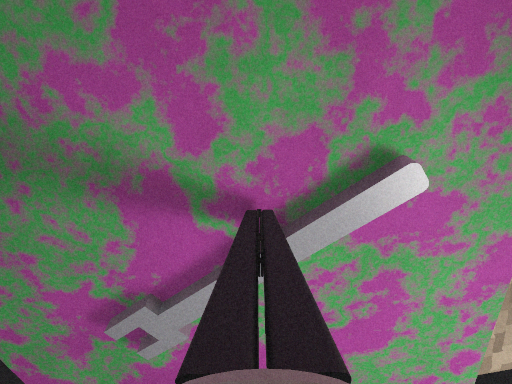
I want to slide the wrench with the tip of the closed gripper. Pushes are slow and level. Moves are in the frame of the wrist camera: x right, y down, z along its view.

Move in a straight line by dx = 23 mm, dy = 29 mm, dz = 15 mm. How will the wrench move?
It slides, and turns clockwise by about 15° (seen from above).

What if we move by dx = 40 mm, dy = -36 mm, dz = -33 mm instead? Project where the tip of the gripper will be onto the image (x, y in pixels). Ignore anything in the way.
(342, 152)
